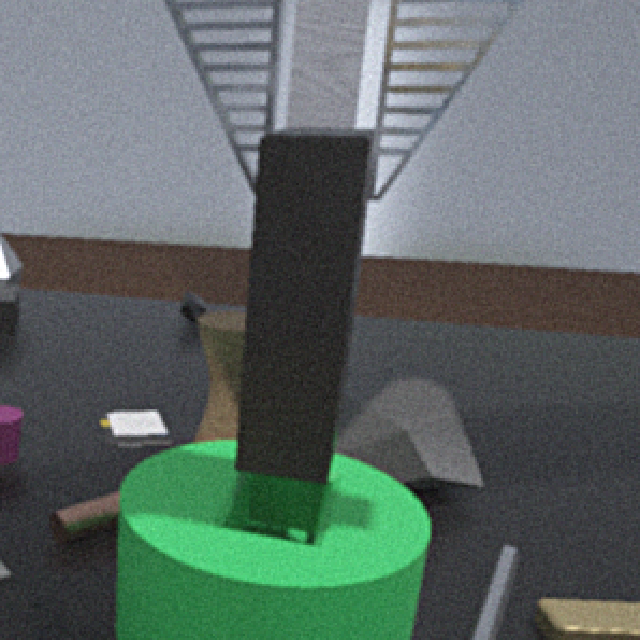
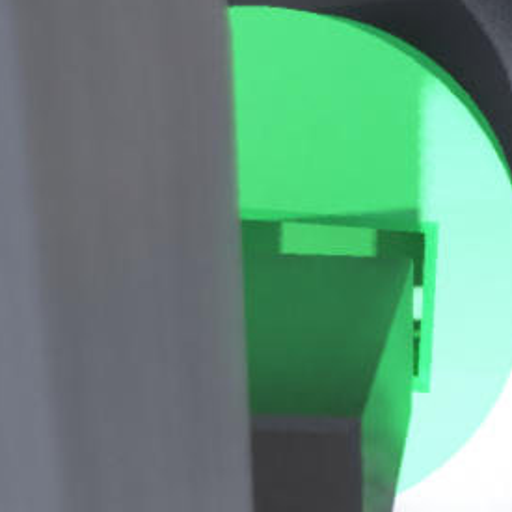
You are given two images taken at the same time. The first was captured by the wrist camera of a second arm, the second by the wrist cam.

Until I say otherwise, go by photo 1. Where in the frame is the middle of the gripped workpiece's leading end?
(290, 448)

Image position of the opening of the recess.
(280, 497)

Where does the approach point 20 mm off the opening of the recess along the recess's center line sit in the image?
(288, 428)

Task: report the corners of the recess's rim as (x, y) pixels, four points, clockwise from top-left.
(253, 460), (334, 474), (313, 542), (219, 523)

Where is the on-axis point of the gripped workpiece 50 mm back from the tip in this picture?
(310, 255)

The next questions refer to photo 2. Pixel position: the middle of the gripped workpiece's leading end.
(276, 329)

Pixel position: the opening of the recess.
(292, 299)

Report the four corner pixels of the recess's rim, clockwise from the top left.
(158, 214), (425, 234), (417, 380), (162, 362)

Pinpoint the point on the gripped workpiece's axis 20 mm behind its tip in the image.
(251, 364)

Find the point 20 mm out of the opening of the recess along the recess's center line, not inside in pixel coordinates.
(270, 329)

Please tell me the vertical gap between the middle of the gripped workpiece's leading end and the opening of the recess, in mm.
15 mm

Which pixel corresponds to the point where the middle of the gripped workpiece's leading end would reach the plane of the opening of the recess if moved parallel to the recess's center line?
(292, 307)

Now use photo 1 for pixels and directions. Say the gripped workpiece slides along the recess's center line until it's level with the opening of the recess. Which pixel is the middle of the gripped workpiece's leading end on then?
(285, 498)

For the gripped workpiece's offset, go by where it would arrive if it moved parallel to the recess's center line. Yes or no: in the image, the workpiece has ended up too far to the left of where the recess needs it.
No

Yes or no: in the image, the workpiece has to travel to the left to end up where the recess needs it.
Yes

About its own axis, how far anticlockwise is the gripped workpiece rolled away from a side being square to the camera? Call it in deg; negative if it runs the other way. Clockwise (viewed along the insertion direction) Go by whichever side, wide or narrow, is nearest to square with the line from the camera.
-5.1

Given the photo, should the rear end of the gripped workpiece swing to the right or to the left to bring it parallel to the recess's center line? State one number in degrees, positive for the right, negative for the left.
+0.3

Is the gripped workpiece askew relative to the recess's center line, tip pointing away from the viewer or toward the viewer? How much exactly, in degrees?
toward, 0.1°

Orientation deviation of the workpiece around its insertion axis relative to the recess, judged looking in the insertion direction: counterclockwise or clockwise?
counterclockwise

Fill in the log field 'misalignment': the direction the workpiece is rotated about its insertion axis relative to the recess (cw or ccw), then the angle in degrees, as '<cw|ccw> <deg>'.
ccw 2.3

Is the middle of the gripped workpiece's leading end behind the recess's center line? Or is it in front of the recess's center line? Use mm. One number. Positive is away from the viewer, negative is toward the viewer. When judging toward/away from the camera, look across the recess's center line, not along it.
0
